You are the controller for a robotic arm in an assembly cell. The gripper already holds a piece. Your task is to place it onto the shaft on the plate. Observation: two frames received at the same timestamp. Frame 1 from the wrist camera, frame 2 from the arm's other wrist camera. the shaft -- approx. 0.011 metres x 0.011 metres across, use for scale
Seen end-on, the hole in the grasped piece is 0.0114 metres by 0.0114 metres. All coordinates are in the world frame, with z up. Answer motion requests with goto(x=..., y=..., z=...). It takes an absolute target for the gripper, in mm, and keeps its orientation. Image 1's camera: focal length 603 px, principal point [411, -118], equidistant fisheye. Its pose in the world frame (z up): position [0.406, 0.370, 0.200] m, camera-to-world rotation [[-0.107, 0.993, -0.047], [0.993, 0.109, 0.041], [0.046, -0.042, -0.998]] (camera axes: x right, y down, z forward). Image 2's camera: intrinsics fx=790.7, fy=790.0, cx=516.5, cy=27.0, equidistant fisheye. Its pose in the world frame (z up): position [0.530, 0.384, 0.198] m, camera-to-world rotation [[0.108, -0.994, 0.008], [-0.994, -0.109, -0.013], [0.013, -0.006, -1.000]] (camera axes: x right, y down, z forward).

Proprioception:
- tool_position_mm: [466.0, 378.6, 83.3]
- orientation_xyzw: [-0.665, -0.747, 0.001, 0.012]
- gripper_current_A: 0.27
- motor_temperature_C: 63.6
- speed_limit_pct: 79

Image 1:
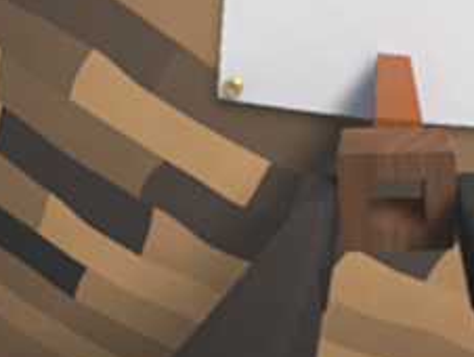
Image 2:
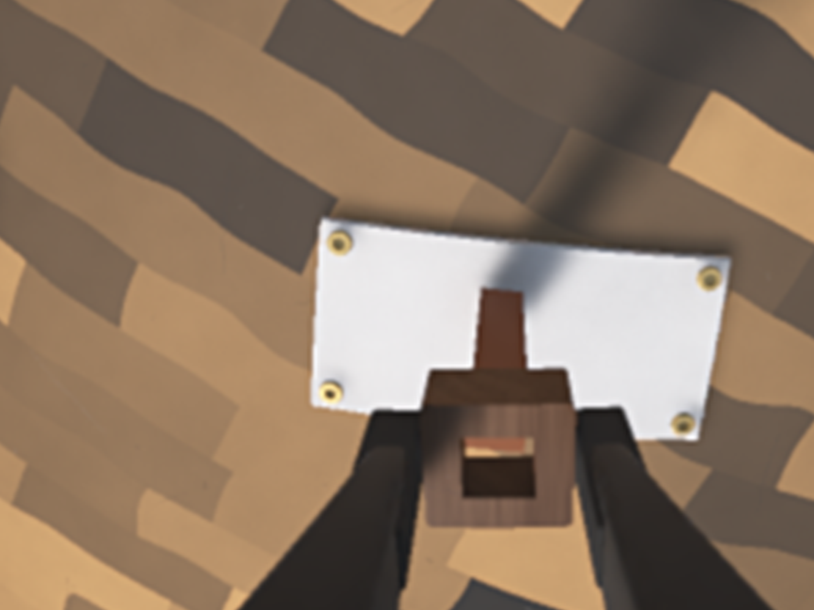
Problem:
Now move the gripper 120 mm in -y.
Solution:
goto(x=466.0, y=258.6, z=83.3)
